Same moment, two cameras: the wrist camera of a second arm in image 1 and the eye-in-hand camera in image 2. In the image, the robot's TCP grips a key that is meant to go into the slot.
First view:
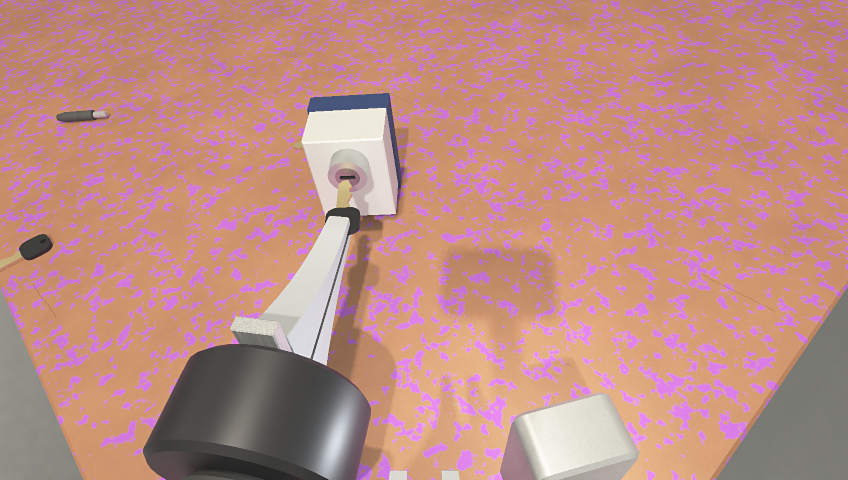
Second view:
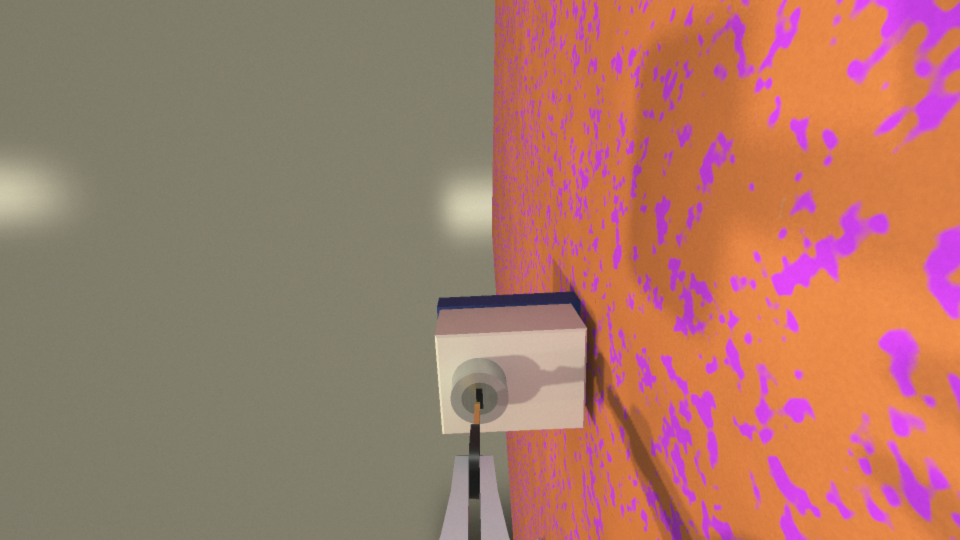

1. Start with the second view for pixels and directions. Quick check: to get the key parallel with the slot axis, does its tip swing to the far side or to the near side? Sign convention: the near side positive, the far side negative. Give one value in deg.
4
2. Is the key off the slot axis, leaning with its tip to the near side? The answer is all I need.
No
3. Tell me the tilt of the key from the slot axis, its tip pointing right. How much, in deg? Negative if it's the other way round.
2
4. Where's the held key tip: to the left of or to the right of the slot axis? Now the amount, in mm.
Left, 0.8 mm
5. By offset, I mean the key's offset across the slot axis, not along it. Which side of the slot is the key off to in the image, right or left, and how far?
Left, 0.8 mm
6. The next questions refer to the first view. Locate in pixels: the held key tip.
[346, 181]
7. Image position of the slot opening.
[347, 177]
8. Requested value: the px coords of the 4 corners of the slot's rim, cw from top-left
[339, 176], [354, 175], [355, 178], [340, 179]
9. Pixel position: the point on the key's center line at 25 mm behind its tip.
[343, 211]
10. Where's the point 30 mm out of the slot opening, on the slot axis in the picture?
[341, 214]
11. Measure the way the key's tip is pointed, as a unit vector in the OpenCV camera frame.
[-0.05, -0.72, 0.69]
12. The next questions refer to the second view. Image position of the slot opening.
[479, 398]
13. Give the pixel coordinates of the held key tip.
[477, 405]
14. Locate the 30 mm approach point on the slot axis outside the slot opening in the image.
[481, 450]
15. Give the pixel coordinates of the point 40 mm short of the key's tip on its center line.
[473, 475]
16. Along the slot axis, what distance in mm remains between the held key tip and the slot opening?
4.3 mm
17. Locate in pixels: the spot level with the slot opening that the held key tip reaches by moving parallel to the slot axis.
[477, 398]
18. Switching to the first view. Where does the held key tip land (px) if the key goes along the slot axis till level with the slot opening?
[347, 176]
